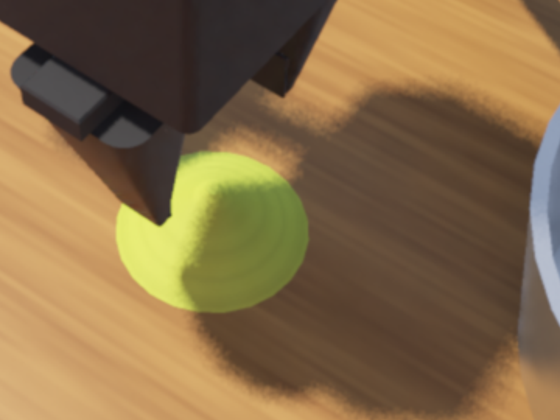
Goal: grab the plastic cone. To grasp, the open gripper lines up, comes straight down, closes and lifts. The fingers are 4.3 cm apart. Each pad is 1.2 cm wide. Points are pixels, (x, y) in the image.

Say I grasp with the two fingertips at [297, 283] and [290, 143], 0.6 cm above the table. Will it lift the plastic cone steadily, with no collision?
No
